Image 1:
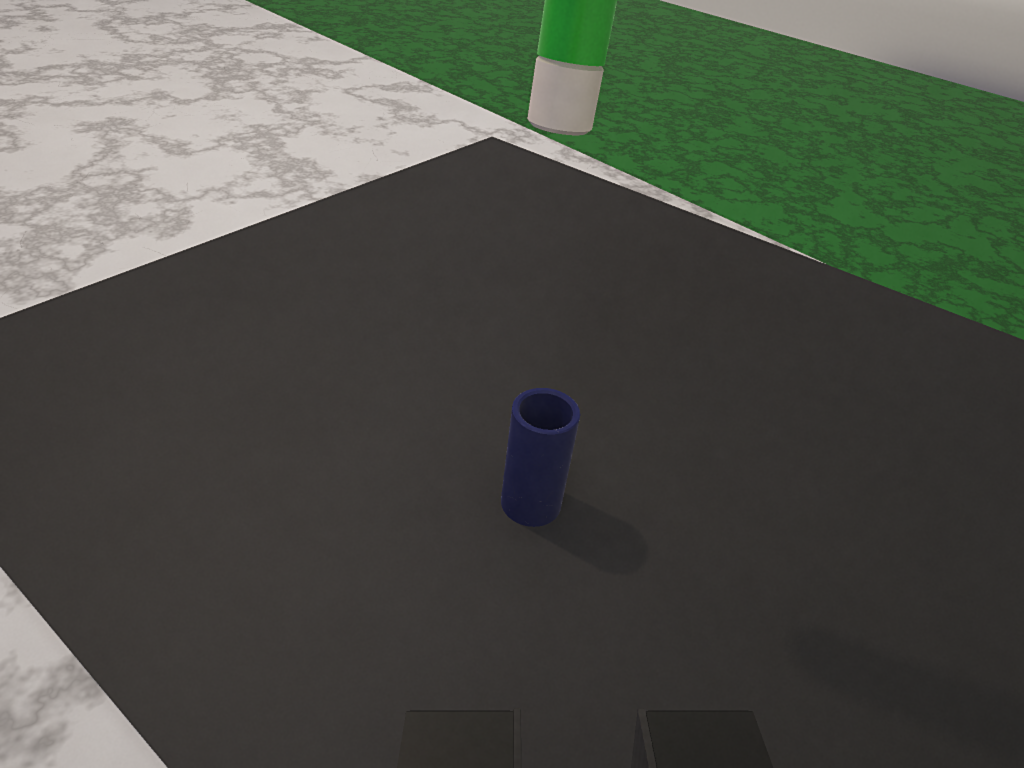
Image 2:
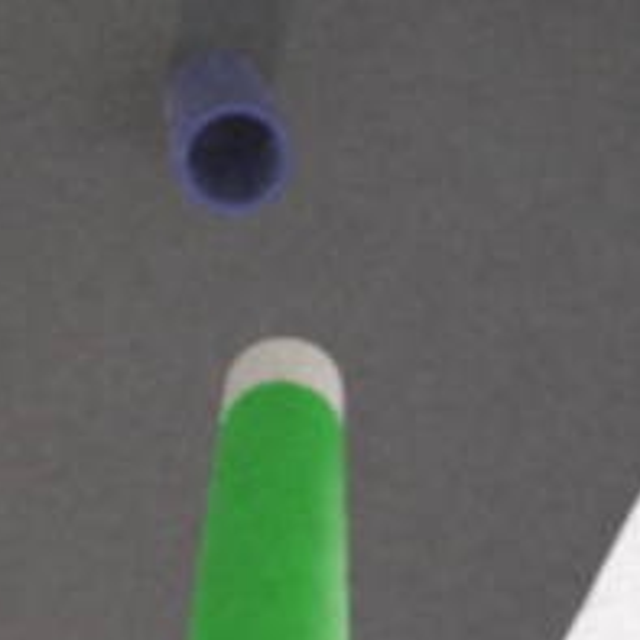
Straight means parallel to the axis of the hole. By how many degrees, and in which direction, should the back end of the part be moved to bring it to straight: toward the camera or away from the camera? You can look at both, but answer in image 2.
2.6°, away from the camera
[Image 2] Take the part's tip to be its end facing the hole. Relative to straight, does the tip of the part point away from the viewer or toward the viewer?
away
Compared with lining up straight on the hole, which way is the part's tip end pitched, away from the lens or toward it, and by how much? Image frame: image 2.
Away from the lens, 2.6°
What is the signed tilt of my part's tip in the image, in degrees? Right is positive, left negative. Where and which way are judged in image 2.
7.6°
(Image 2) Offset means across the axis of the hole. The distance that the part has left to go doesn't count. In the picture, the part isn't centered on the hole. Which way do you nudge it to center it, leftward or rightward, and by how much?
Rightward, 3.1 mm
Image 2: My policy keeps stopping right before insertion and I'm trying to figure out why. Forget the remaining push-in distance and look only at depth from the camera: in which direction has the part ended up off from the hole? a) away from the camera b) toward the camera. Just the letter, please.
a
